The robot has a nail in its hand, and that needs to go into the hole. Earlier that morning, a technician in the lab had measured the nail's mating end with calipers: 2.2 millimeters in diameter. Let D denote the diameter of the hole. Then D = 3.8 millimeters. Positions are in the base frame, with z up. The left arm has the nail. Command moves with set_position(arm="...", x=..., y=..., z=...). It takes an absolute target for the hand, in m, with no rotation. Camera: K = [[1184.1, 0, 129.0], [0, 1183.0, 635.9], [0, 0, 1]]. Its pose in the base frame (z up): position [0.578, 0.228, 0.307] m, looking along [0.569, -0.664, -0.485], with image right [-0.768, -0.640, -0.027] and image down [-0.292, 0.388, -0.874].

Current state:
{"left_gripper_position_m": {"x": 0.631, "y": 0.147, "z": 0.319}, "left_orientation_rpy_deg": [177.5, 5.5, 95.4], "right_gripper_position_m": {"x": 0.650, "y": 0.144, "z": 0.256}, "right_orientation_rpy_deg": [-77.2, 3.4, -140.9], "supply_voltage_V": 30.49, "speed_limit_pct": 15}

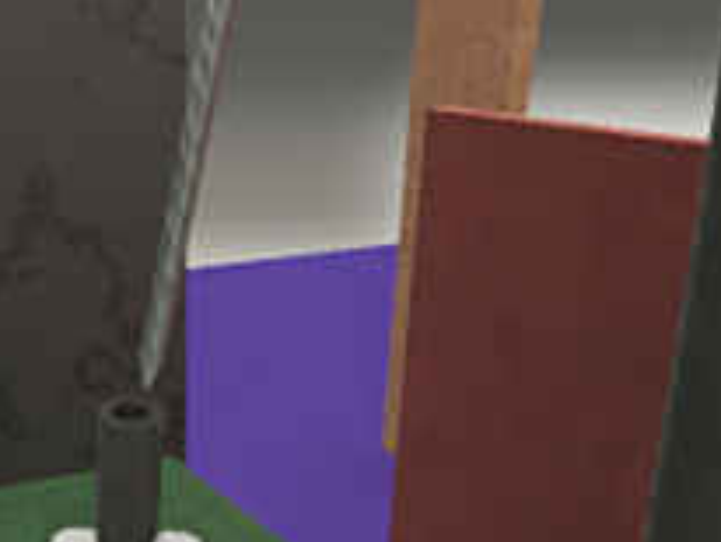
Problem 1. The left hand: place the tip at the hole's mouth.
set_position(arm="left", x=0.633, y=0.147, z=0.316)

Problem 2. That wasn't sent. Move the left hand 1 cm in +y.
set_position(arm="left", x=0.631, y=0.157, z=0.319)

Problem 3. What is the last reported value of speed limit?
15%
